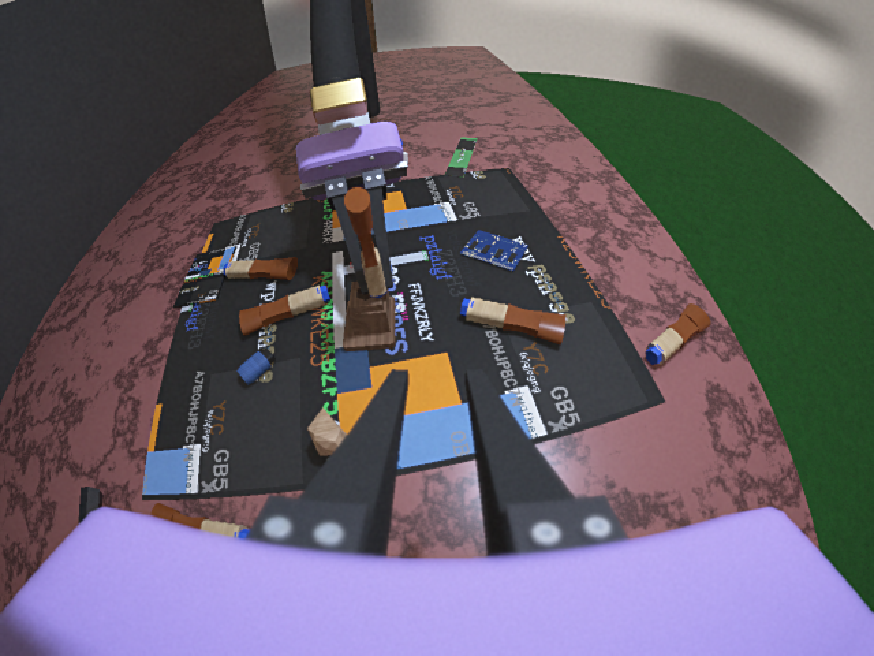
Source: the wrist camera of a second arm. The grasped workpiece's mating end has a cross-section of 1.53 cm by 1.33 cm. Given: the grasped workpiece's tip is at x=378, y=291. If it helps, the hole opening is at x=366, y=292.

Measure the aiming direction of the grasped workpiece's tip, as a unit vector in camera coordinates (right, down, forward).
[0.05, 0.60, 0.80]

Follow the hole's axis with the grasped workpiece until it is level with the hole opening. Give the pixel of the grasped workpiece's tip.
x=378, y=291

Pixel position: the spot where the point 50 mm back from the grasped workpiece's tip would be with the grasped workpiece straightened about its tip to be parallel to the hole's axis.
x=367, y=240

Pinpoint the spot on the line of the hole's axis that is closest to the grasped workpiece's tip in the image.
x=366, y=291

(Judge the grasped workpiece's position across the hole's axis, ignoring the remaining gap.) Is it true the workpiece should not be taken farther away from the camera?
No

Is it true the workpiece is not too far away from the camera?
Yes

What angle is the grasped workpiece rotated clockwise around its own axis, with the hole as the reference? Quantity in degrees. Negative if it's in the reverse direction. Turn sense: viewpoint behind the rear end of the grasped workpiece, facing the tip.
-10.7

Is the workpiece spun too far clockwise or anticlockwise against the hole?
anticlockwise

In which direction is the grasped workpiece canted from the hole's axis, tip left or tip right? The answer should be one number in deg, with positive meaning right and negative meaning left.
0.8

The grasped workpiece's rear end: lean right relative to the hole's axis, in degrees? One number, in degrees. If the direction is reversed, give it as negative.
-0.8
